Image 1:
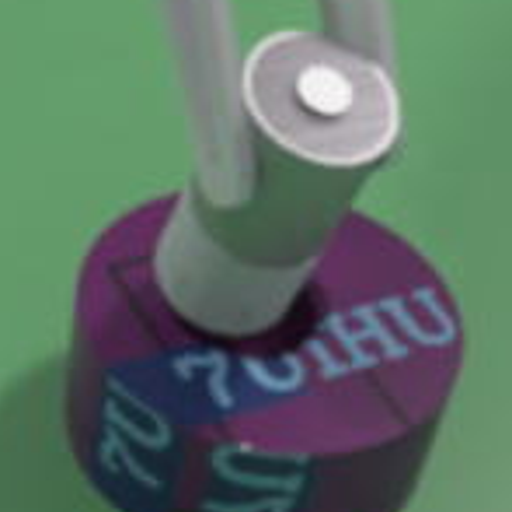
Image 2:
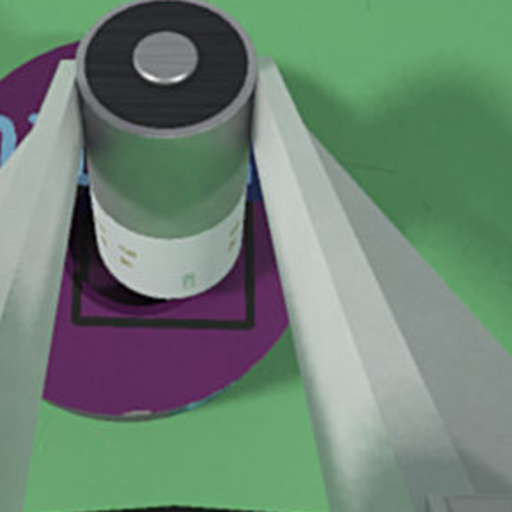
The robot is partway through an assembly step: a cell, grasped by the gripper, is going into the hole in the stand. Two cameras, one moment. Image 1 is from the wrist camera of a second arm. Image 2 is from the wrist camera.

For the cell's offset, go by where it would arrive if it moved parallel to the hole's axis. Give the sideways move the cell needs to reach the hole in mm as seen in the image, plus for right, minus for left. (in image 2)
-5.4 mm
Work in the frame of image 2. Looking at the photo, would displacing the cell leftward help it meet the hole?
Yes
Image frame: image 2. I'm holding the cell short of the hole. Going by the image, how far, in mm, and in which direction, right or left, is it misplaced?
5.4 mm, right
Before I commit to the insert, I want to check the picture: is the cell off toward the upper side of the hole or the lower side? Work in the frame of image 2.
It's off toward the lower side in the picture.
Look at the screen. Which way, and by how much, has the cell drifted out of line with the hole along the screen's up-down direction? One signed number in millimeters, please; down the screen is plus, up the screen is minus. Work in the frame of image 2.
+1.9 mm
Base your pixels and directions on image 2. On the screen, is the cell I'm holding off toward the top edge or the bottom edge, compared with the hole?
bottom
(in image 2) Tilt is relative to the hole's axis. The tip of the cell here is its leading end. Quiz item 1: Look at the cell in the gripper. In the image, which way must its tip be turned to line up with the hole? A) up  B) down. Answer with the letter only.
A
